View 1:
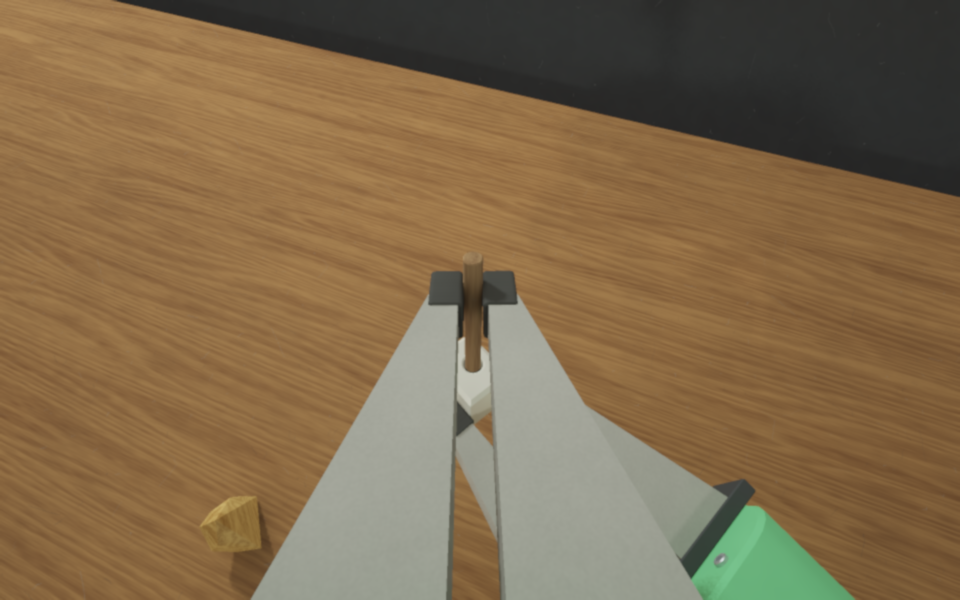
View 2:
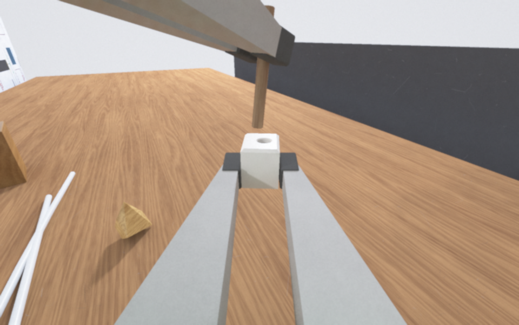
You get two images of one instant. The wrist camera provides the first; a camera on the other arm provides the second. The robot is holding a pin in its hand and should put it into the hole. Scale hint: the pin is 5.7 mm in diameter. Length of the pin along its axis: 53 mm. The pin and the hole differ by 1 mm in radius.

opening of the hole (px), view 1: (473, 363)
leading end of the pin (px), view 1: (472, 366)
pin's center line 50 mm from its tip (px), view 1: (473, 264)
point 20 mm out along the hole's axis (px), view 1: (472, 336)
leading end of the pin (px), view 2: (257, 127)
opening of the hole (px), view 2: (264, 140)
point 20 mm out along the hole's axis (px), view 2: (264, 102)
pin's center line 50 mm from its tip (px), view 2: (267, 13)
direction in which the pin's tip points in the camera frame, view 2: [-0.09, 0.92, 0.38]
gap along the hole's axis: 0.009 m
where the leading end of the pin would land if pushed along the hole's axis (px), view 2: (257, 143)
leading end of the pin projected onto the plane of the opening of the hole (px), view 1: (473, 376)
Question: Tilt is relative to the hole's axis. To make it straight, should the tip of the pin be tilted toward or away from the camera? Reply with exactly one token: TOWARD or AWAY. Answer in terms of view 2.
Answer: AWAY
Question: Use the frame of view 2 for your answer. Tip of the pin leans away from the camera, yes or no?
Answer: No
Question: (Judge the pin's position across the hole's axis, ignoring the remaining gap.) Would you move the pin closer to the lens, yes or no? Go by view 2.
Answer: No
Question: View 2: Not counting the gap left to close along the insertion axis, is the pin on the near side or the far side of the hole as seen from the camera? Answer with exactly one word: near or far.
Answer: near
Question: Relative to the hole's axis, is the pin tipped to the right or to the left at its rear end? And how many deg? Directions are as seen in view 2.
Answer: right, 5°
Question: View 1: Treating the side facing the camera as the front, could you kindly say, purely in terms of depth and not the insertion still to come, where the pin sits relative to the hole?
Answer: In front of it
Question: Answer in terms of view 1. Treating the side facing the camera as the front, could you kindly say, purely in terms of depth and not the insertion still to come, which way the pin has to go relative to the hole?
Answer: Toward the back
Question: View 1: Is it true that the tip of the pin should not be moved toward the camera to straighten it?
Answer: Yes
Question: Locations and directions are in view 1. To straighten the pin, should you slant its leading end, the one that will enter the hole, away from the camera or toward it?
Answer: away
